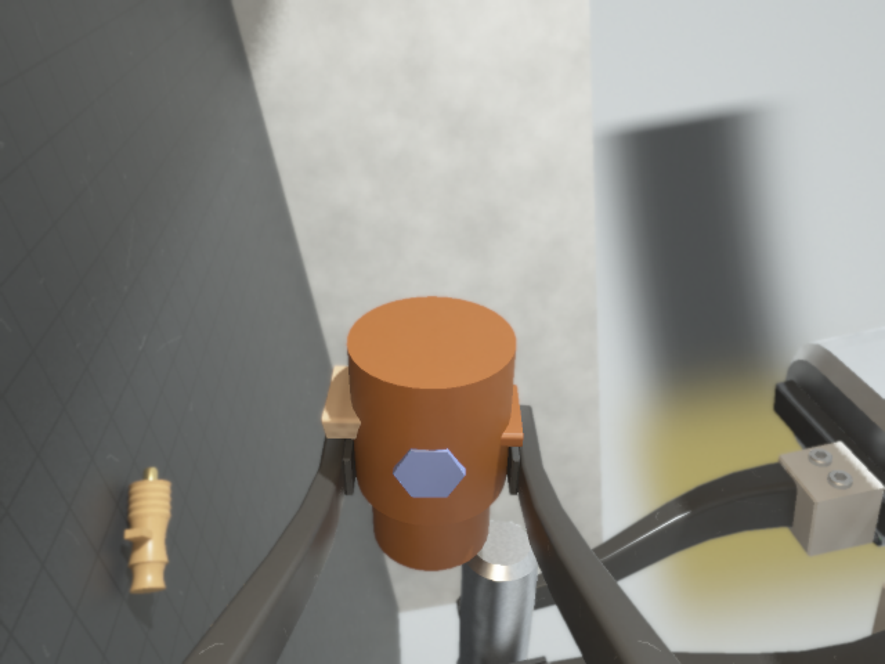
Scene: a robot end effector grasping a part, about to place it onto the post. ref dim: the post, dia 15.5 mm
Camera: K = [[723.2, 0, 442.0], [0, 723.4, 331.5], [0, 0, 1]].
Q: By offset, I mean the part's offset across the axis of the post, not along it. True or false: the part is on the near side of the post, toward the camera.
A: True

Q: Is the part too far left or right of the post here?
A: left
